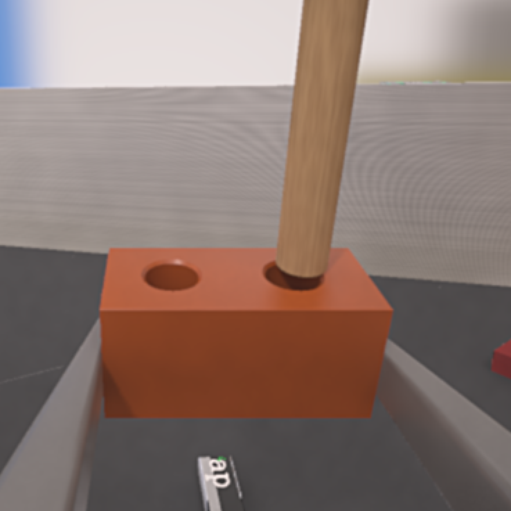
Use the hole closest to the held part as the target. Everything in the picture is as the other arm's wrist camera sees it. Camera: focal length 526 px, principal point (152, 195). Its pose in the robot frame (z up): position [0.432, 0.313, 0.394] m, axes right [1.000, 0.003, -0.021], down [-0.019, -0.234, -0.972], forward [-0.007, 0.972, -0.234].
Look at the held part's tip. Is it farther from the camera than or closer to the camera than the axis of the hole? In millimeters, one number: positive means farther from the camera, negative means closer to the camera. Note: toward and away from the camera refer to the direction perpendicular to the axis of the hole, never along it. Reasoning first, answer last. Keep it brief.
Tip at (301, 262), hole at (293, 274)
Gap along the axis ≈ 1.2 mm
Pushed straight in, it lands at (300, 267)
Its miss has a component of 8.3 px farther from the camera
Scale that way ≈ 2.3 px/mm
Offset = 8.3 / 2.3 = 3.6 mm
So: +3.6

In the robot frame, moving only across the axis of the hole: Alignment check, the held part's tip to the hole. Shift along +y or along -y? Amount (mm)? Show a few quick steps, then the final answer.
Move right ≈ -1.4 mm, along [0.95, -0.29, -0.07]
Move farther from the camera ≈ -3.6 mm, along [0.30, 0.94, 0.14]
y: -1.4 × -0.29 + -3.6 × 0.94 = -3.0 mm
So: 3.0 mm -y

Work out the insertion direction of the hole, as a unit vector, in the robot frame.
[-0.02, 0.16, -0.99]

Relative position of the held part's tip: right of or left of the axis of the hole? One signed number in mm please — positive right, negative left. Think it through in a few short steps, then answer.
Tip at (301, 262), hole at (293, 274)
Gap along the axis ≈ 1.2 mm
Pushed straight in, it lands at (300, 267)
Its miss has a component of 6.8 px right
Scale that way ≈ 4.82 px/mm
Offset = 6.8 / 4.82 = 1.4 mm
So: +1.4

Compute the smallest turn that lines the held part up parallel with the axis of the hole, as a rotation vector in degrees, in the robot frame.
[-3, 1, 0]

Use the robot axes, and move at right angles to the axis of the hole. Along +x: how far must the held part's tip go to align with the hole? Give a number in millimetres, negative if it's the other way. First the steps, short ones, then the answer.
Move right ≈ -1.4 mm, along [0.95, -0.29, -0.07]
Move farther from the camera ≈ -3.6 mm, along [0.30, 0.94, 0.14]
x: -1.4 × 0.95 + -3.6 × 0.3 = -2.4 mm
So: -2.4

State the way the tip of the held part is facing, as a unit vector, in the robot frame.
[-0.01, 0.21, -0.98]

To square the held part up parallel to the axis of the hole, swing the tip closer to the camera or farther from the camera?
closer

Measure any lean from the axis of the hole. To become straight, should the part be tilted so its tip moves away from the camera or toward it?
It should be tilted so its tip moves toward the camera.
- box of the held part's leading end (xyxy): [275, 249, 327, 276]
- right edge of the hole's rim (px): (321, 278)
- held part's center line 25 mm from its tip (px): (315, 155)
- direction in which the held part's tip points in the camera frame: [0.01, 0.90, 0.43]
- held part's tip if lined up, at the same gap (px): (293, 269)
